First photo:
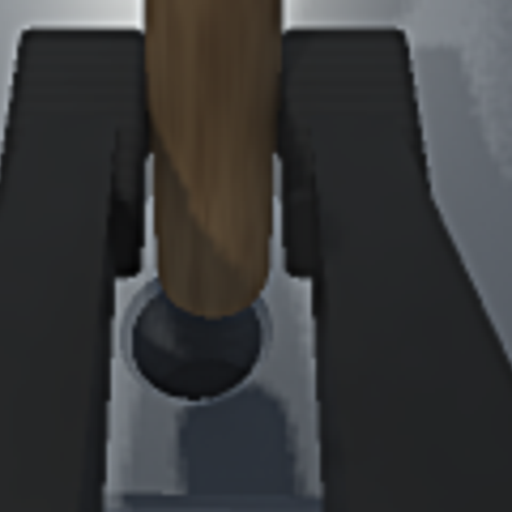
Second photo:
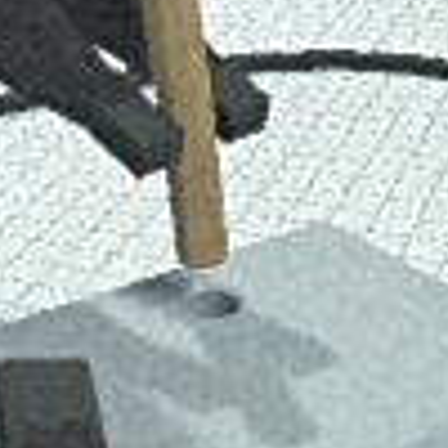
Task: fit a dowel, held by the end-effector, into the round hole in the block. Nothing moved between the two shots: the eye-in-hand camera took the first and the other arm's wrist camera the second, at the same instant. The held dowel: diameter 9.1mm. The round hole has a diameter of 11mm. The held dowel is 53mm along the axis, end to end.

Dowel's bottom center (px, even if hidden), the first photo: [213, 268]
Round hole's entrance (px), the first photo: [195, 333]
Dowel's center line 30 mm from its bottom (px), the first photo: [213, 72]
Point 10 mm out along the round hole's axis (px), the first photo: [187, 270]
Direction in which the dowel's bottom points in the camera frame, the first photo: [0.00, 0.64, 0.77]
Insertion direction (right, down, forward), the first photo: [0.06, 0.70, 0.71]
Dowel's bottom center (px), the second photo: [203, 260]
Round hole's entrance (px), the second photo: [209, 300]
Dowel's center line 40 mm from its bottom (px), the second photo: [174, 31]
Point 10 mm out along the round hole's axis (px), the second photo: [209, 248]
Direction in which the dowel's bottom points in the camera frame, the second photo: [0.19, 0.93, 0.32]
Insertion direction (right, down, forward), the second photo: [0.10, 0.92, 0.38]
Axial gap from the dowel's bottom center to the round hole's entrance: 9 mm
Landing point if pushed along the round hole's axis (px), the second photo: [203, 306]
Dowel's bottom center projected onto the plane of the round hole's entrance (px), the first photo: [220, 323]

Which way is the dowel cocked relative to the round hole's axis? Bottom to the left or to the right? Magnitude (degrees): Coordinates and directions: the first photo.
Left, 3 degrees

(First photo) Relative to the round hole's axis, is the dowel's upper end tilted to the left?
No

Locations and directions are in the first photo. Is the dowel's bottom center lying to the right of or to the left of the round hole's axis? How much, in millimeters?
Right, 2 mm

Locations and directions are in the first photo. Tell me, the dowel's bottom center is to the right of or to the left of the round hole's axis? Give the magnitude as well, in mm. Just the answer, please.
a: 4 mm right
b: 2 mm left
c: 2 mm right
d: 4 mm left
c

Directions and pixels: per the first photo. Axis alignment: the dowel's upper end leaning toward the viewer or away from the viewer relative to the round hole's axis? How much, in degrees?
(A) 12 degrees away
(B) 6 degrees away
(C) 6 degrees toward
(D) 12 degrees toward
C

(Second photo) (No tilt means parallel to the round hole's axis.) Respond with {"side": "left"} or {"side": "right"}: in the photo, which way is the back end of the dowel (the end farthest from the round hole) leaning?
{"side": "left"}

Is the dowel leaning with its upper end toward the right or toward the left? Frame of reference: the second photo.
Its upper end is leaning toward the left.
